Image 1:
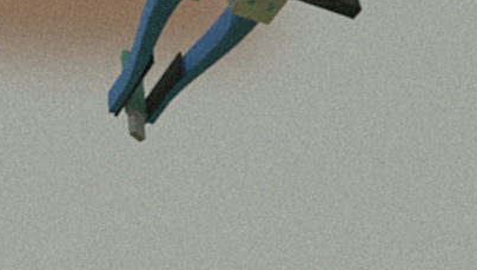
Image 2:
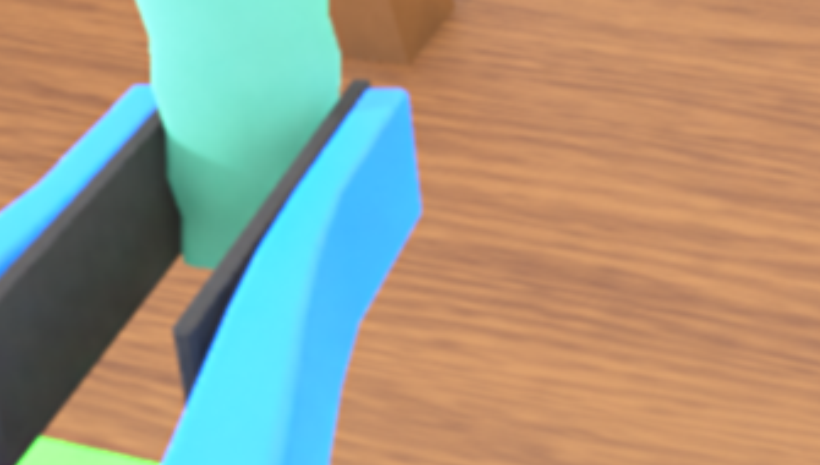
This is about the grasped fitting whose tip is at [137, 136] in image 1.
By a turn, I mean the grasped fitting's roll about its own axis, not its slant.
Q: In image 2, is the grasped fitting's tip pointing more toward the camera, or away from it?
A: Away
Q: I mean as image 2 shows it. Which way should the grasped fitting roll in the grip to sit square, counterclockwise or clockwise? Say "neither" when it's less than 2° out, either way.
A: Clockwise
